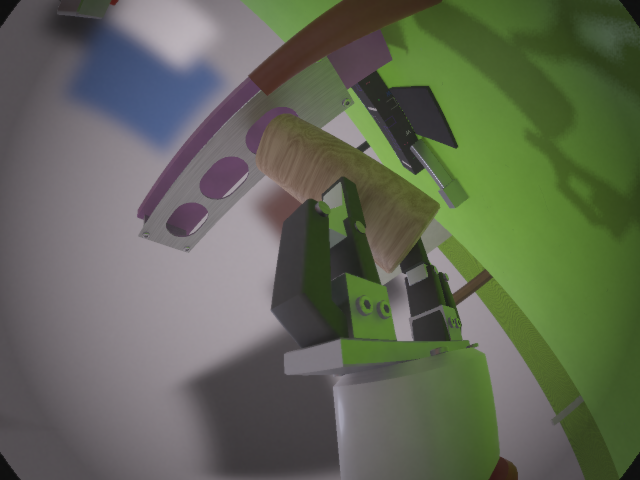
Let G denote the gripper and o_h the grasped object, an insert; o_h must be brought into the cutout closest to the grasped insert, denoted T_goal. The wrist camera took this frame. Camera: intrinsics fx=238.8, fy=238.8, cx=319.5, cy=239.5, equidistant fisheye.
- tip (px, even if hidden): (276,143)
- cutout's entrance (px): (273,132)
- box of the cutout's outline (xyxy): [245, 106, 299, 155]
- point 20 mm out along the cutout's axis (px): (282,146)
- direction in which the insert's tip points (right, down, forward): [-0.71, -0.61, 0.34]
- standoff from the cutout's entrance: 22.4 mm
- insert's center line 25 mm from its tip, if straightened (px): (290,166)
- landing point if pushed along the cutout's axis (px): (267,127)

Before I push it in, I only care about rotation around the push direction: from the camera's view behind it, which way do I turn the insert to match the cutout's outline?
Clockwise

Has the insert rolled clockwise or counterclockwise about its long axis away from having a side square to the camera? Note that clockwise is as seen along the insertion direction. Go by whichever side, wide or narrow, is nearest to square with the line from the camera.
counterclockwise

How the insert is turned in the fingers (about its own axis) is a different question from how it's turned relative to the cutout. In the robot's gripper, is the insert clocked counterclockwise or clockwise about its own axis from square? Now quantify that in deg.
16° counterclockwise

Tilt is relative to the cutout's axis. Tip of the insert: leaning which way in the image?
Left

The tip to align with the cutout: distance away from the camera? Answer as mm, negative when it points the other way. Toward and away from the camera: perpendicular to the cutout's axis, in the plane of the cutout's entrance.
6.0

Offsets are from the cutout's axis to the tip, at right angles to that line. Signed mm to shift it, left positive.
-1.6 mm

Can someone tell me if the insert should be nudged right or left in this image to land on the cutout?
It should be nudged right.

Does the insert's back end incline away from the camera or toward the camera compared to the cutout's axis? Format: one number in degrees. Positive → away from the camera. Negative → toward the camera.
10
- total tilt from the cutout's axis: 21°
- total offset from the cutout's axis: 6.2 mm
